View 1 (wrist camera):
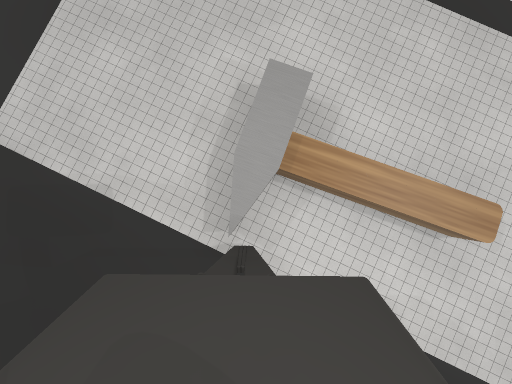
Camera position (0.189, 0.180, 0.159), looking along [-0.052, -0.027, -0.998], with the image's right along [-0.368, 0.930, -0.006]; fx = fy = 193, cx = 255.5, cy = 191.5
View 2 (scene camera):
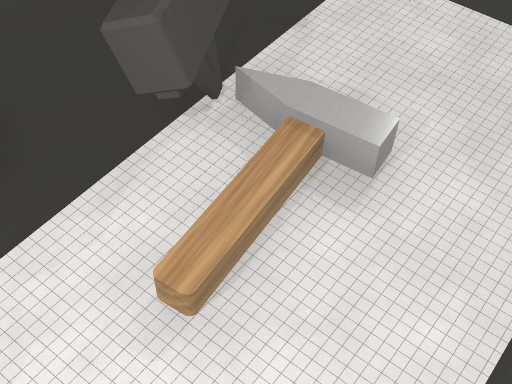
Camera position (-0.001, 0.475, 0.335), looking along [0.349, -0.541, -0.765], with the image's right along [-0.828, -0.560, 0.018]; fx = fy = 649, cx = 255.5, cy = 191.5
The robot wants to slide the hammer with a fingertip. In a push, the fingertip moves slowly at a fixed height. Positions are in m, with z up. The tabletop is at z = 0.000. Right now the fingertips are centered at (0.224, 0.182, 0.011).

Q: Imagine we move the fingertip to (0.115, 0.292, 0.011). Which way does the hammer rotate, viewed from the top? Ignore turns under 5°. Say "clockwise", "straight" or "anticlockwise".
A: anticlockwise

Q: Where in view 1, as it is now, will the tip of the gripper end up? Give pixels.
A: (428, 167)

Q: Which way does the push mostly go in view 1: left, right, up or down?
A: right

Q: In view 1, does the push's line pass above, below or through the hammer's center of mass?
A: Below it

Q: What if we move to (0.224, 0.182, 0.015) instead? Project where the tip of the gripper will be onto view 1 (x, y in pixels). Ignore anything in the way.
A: (242, 249)

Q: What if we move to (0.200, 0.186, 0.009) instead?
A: (259, 219)
